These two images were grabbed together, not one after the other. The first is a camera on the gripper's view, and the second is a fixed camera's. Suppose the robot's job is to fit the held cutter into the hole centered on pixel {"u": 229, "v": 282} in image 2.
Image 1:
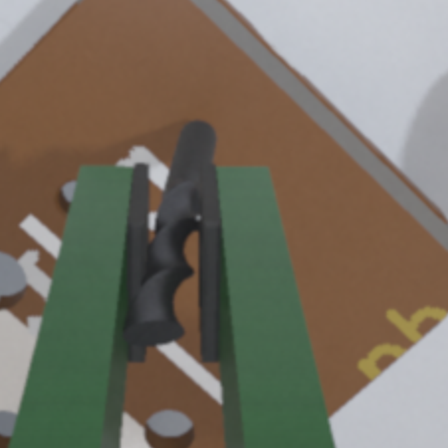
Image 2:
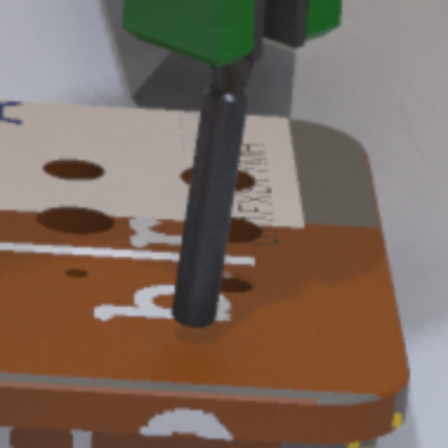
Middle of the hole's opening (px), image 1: (77, 200)
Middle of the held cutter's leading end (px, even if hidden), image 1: (198, 137)
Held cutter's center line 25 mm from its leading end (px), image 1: (183, 203)
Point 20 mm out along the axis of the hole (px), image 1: (55, 266)
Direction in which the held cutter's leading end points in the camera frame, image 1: [0.07, -0.24, 0.97]
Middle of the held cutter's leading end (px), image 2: (192, 320)
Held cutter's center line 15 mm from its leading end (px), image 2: (213, 178)
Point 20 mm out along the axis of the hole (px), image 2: (244, 97)
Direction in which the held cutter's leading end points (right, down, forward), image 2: [-0.14, 0.93, 0.34]
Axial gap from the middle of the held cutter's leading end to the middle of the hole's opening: 2.2 mm
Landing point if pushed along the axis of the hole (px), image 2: (191, 341)
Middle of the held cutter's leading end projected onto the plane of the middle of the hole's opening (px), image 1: (198, 131)

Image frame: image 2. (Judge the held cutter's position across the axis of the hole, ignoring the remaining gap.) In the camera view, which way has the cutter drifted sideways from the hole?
To the left

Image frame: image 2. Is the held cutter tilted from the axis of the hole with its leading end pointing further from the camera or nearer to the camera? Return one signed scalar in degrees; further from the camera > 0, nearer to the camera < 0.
-1

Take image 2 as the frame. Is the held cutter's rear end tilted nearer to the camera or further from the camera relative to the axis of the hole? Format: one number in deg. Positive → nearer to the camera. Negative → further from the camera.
-1

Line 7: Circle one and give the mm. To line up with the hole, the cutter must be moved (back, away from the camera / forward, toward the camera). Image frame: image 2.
Back, away from the camera, 17.3 mm

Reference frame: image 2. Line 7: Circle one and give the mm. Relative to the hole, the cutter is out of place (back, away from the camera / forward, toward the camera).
Forward, toward the camera, 17.3 mm

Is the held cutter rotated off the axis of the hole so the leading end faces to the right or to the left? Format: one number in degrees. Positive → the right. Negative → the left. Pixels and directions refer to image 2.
-3

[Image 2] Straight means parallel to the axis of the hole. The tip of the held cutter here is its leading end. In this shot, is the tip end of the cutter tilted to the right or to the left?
It's tilted to the left.
